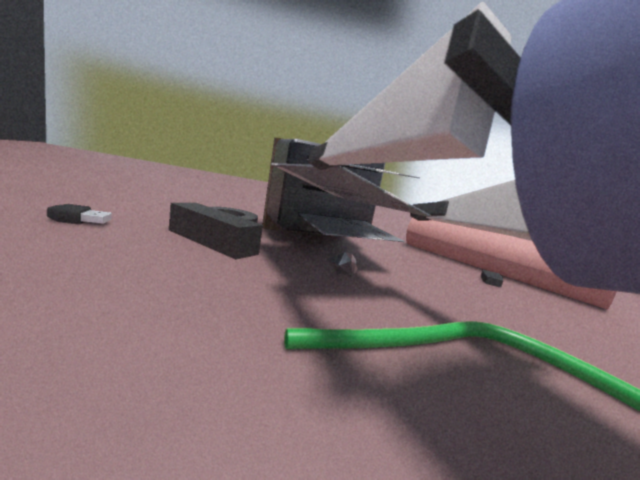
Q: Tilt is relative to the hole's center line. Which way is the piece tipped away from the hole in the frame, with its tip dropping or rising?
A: dropping
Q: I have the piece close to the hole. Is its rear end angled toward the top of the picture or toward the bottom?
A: Top
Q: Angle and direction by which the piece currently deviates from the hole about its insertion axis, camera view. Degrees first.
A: 16° clockwise
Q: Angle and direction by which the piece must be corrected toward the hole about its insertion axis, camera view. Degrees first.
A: 16° counterclockwise
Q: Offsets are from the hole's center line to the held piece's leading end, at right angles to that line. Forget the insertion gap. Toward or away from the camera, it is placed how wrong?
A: Too much toward the camera
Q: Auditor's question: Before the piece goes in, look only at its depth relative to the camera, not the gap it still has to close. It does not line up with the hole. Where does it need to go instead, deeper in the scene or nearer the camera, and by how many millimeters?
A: Deeper in the scene, 28.3 mm
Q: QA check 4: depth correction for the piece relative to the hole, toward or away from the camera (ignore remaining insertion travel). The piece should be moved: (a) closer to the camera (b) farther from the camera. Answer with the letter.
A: b
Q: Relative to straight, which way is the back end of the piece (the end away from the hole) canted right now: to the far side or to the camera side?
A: Far side
